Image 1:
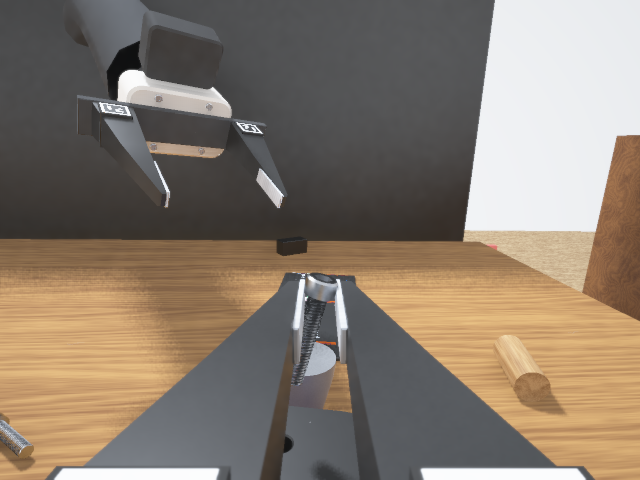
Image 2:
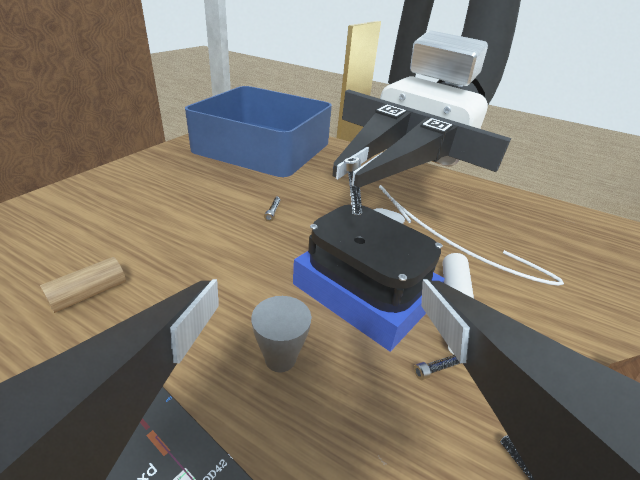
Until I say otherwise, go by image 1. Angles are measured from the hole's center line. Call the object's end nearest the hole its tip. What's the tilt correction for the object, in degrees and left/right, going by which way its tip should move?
14° right
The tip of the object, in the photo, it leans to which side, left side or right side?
left
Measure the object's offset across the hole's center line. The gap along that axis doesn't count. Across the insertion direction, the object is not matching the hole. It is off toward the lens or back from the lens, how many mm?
Back from the lens, 3 mm.
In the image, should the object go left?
Yes
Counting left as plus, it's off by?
-3 mm
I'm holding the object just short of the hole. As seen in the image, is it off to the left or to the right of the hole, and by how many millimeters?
To the right, 3 mm
